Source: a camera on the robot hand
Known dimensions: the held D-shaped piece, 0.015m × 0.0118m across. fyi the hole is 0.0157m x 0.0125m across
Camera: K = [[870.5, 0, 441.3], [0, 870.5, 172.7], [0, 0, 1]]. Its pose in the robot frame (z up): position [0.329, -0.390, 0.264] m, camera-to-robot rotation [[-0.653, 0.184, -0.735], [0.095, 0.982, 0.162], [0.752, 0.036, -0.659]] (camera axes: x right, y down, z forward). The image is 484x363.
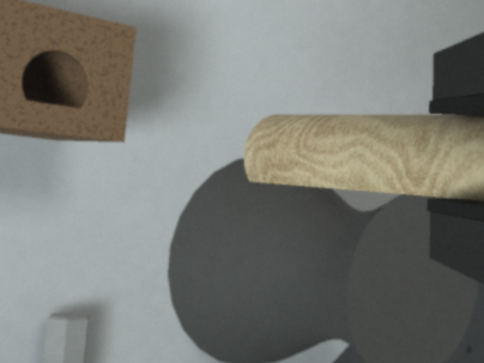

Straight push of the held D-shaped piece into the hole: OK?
Not yet. Twist the held D-shaped piece 5 deg clockwise, as seen from its rear end. Move the held D-shaped piece 15 mm toward the top of the picture and 2 mm nearer to the camera. Then push it straight in.
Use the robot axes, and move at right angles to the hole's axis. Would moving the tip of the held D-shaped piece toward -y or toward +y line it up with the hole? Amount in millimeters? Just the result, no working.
-y, 15 mm
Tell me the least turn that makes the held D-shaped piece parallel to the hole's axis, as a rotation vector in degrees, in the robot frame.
[1, 1, 0]
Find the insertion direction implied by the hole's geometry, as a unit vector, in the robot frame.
[0.00, 0.00, -1.00]
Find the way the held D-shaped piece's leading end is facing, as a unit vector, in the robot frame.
[0.01, -0.01, -1.00]
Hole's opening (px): [56, 84]
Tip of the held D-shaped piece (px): [277, 156]
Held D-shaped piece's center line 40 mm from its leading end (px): [452, 165]
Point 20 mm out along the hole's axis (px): [99, 81]
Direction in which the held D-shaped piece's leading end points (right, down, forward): [-0.76, -0.04, 0.65]
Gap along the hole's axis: 79 mm
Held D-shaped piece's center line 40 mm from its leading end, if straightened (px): [449, 163]
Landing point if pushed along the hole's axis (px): [67, 149]
